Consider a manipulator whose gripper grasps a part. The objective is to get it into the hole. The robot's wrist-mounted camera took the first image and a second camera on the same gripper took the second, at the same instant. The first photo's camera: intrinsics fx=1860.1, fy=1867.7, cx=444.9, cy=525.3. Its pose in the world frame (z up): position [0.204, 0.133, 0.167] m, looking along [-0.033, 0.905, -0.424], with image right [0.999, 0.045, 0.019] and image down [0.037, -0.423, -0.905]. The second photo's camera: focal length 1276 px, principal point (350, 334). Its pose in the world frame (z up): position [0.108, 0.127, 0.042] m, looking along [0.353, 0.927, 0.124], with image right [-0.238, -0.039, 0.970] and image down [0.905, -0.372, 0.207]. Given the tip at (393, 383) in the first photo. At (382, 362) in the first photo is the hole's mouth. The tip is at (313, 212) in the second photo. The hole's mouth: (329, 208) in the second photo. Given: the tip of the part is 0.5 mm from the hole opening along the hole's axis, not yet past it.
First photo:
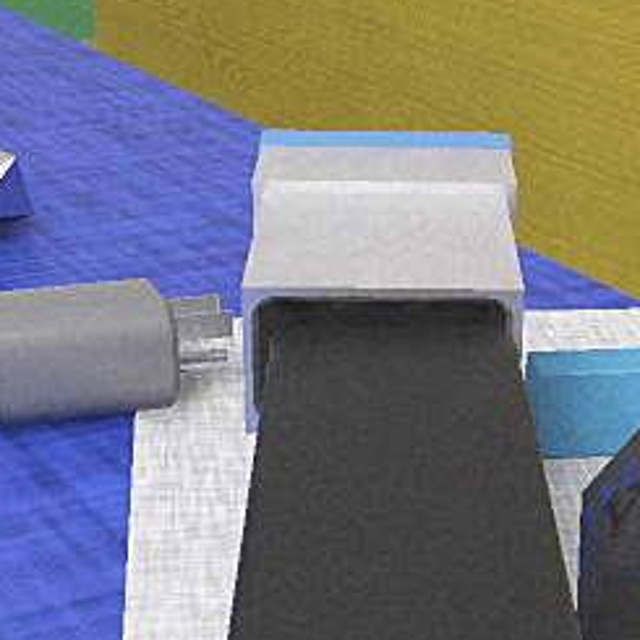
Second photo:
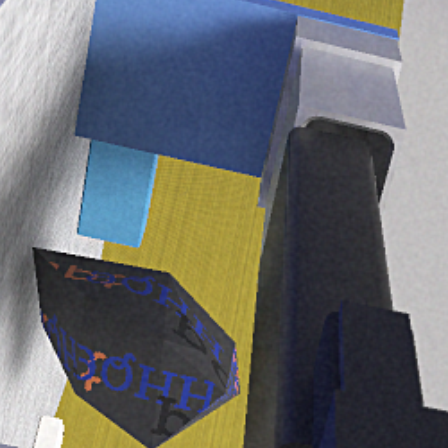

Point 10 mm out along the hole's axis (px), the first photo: (382, 386)
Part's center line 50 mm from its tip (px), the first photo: (398, 517)
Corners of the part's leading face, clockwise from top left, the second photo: (290, 124), (374, 142), (335, 295), (256, 279)
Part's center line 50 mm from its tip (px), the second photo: (314, 308)
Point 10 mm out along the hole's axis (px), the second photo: (330, 224)
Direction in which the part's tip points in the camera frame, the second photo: [-0.03, -0.45, 0.89]
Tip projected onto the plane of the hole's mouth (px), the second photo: (313, 211)
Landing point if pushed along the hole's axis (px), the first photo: (393, 382)
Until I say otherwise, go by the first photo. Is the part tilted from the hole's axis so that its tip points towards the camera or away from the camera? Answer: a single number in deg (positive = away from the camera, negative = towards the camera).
1
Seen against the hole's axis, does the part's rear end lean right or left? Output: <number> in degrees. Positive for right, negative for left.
1
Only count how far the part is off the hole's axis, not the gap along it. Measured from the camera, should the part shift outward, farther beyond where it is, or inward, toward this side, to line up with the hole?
Inward
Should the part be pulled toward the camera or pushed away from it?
pulled
